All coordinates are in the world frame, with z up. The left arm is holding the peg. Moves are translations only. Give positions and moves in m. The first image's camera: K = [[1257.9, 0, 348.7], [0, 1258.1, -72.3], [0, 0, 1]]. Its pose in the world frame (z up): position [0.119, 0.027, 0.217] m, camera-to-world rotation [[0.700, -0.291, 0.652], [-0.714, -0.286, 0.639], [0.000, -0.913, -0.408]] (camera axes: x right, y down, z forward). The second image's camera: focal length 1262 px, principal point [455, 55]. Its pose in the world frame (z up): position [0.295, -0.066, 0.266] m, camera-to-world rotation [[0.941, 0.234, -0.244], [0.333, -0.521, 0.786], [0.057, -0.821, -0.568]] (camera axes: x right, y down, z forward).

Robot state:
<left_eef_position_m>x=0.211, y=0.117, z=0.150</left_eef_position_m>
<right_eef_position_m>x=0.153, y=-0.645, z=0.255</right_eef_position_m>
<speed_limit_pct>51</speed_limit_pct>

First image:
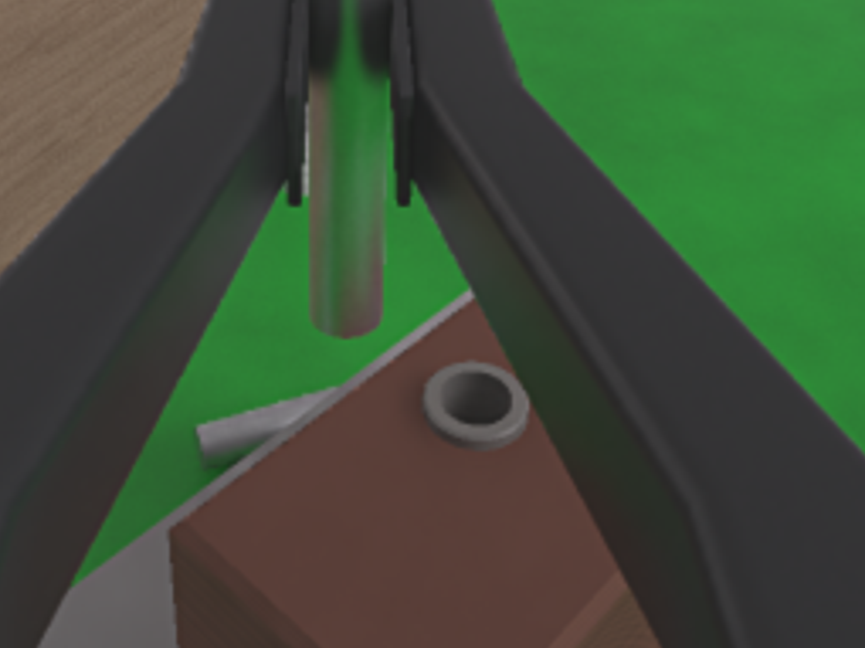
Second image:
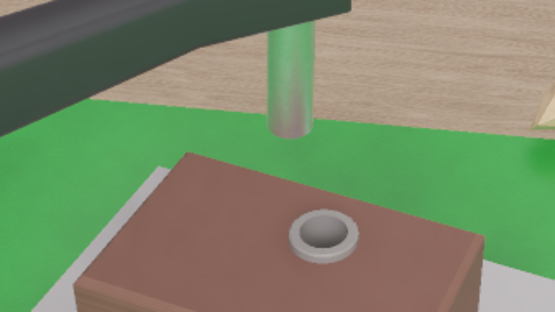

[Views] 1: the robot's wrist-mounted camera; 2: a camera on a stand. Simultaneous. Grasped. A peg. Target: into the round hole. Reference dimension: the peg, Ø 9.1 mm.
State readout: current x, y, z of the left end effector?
x=0.211, y=0.117, z=0.150

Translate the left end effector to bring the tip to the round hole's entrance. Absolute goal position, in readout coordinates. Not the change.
x=0.223, y=0.106, z=0.135

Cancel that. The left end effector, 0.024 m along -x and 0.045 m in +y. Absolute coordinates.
x=0.187, y=0.162, z=0.150
